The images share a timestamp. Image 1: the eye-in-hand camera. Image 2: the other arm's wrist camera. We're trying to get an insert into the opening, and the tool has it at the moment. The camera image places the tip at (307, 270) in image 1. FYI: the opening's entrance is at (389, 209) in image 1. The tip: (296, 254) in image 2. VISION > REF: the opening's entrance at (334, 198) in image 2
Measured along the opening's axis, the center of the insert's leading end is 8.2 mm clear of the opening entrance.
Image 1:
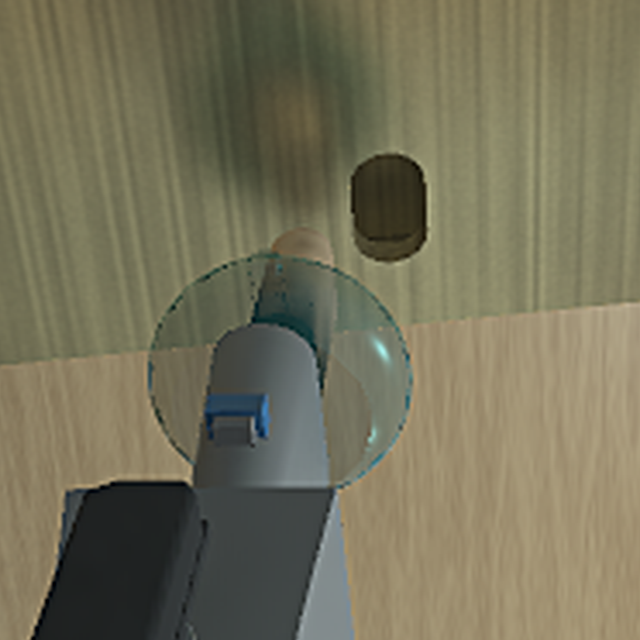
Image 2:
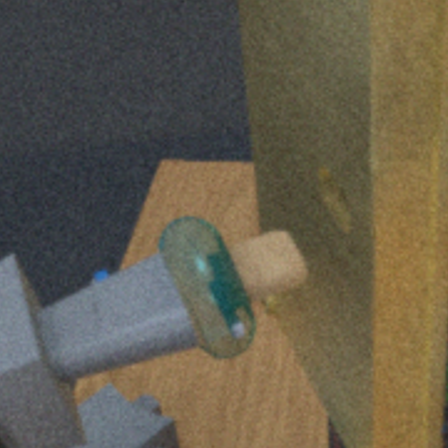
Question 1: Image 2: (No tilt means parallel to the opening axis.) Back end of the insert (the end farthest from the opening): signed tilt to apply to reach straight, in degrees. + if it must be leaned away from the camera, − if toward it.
-5°
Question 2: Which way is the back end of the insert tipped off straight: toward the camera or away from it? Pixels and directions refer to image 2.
The back end is tipped away from the camera.
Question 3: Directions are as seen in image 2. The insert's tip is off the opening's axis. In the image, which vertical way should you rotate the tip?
Down
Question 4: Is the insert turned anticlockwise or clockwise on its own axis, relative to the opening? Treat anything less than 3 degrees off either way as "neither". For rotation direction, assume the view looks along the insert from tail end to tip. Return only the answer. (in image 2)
neither
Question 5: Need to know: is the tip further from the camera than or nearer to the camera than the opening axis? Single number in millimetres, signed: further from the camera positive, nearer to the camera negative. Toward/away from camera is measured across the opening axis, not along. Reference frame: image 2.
5
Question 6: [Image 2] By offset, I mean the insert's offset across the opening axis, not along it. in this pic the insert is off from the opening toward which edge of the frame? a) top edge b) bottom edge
b
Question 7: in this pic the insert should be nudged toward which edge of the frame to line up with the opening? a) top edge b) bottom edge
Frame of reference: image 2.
a
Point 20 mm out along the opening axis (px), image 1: (401, 328)
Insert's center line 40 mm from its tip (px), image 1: (234, 580)
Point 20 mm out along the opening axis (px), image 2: (224, 223)
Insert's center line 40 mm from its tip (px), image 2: (73, 338)
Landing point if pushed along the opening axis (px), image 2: (338, 243)
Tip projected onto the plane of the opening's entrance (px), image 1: (306, 224)
